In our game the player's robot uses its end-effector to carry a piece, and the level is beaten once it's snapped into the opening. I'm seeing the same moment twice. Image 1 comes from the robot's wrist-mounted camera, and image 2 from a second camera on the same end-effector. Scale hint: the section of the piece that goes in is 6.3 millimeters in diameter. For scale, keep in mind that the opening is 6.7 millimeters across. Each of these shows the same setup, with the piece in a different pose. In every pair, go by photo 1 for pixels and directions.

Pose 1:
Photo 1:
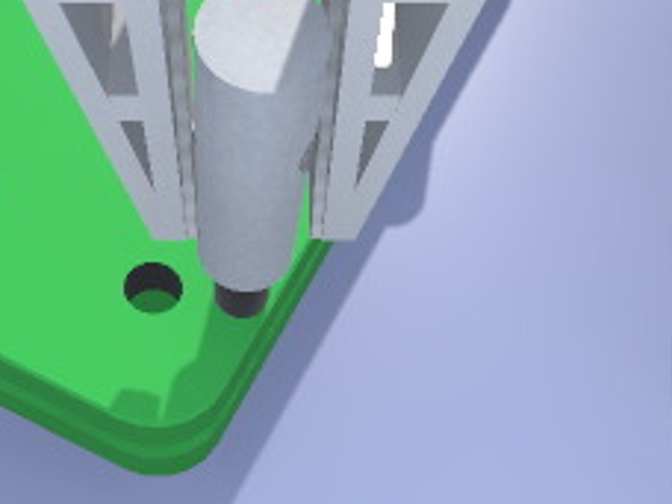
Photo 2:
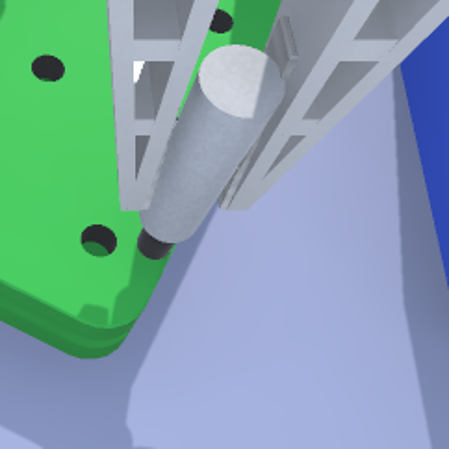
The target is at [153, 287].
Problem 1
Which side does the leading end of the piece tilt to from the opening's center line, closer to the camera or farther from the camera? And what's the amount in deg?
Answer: farther, 1.9 deg
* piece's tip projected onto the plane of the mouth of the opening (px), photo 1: [241, 295]

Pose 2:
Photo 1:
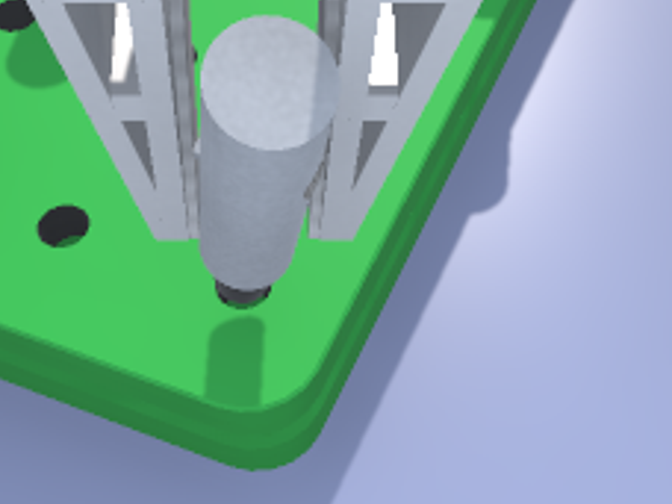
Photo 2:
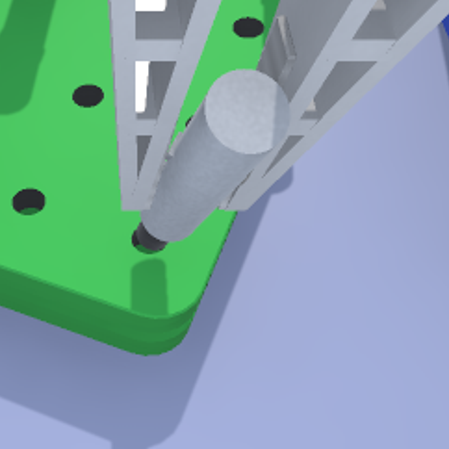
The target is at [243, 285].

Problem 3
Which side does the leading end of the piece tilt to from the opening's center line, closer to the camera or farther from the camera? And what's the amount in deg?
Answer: farther, 17.9 deg
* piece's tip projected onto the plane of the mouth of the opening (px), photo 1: [244, 296]

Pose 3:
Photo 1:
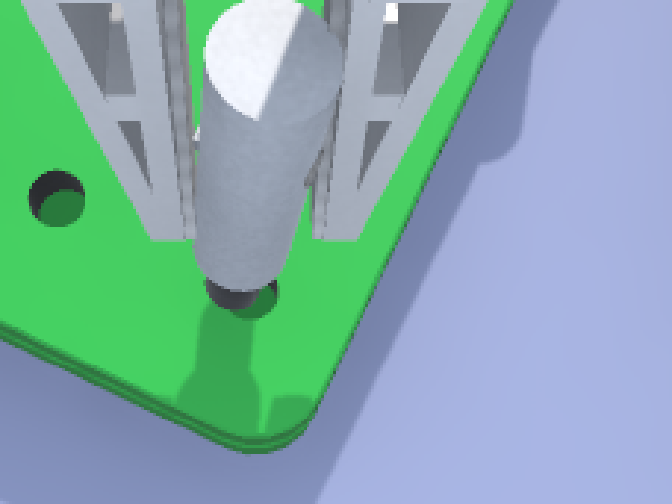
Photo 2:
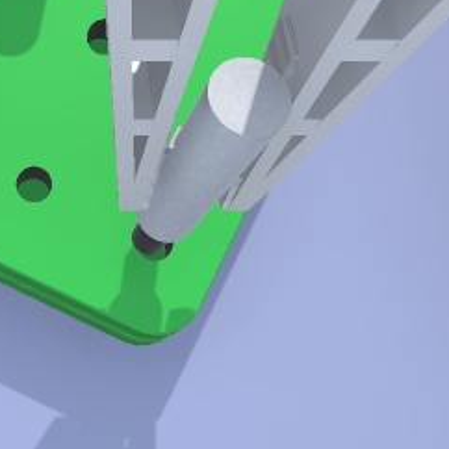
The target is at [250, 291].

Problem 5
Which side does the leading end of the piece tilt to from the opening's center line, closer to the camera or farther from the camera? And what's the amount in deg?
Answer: closer, 8.8 deg
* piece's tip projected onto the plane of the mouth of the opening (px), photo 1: [233, 292]

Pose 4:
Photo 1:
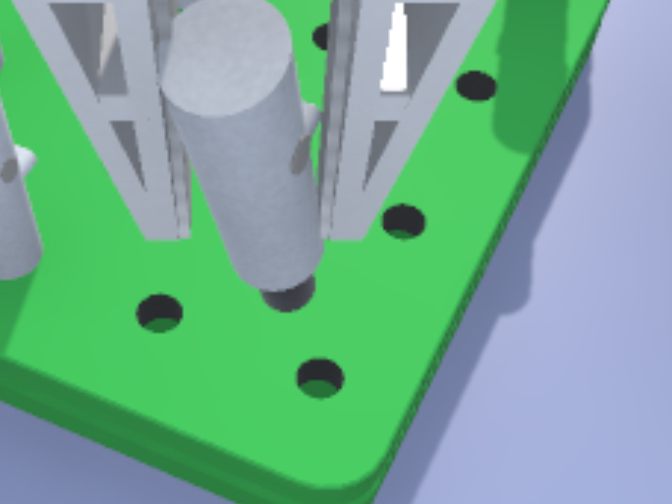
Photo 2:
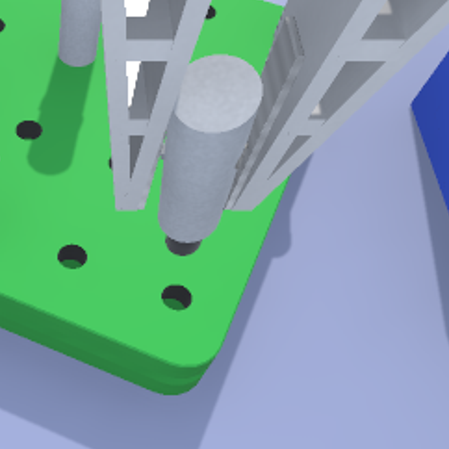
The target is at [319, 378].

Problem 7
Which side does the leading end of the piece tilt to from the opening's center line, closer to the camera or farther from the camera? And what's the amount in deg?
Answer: farther, 11.6 deg
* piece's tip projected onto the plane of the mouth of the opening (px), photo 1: [282, 398]

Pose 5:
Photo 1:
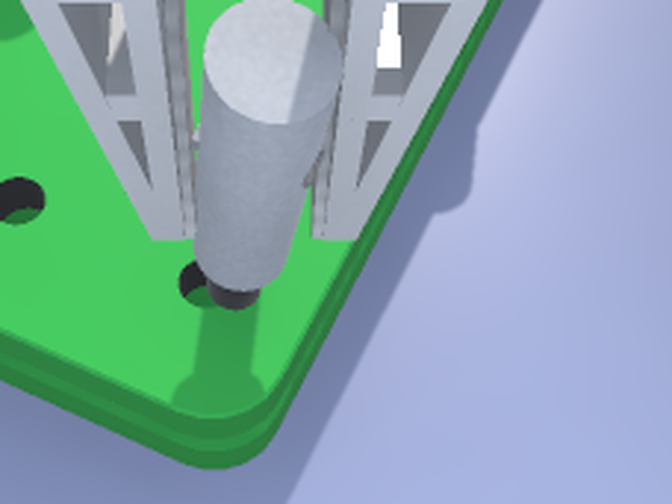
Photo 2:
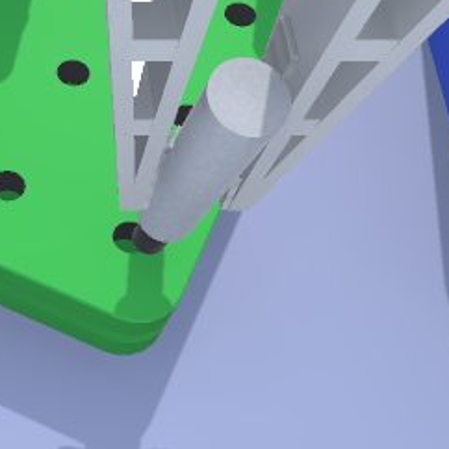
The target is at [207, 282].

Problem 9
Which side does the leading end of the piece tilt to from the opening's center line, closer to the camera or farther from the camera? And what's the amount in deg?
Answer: farther, 8.0 deg
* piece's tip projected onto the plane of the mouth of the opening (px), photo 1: [233, 288]

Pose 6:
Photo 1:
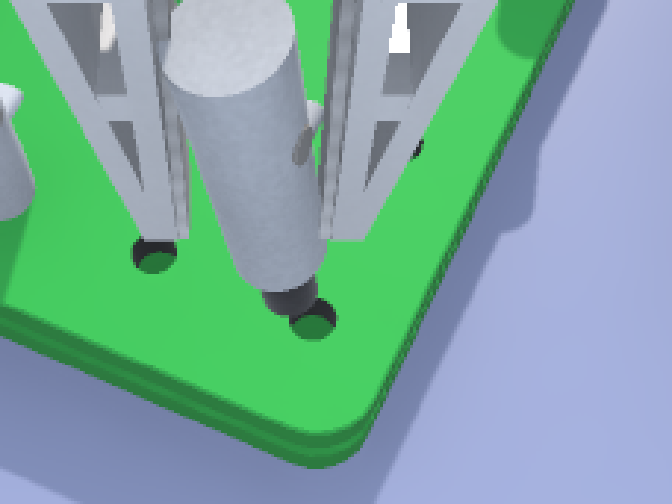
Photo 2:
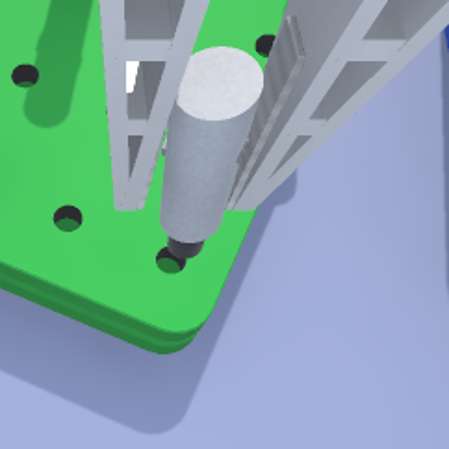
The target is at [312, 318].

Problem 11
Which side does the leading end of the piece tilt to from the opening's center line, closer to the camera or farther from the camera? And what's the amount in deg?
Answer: closer, 2.2 deg
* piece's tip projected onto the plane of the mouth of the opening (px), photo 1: [292, 378]
